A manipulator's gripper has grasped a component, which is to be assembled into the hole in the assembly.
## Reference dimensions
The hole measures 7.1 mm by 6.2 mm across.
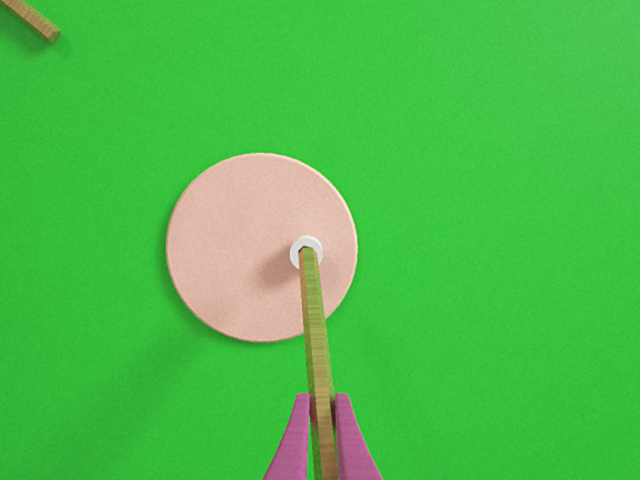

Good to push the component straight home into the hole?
Not yet. Tilt the component's rear end 4° to the left and 32° toward the top of the picture, pivoting on its tip. Roll it 15° clockwise, as seen from its rear end. Move the component 0.6 mm to the left and 2.4 mm toward the bottom of the picture. Then slide it straight in.
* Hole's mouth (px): (306, 254)
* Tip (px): (307, 253)
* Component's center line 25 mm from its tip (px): (312, 308)
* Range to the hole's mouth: 17.7 cm
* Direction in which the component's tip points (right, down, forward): [-0.08, -0.63, 0.77]
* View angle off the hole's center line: 9°
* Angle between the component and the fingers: 28°
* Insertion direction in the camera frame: [-0.02, -0.12, 0.99]

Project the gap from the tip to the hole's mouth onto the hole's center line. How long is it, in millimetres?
Hard to tell from nearly end-on: probably 6 to 25 mm. A look from the side would settle it.
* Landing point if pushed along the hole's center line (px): (307, 248)
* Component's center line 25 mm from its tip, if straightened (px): (307, 266)
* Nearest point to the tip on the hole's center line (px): (305, 260)
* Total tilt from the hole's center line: 33°
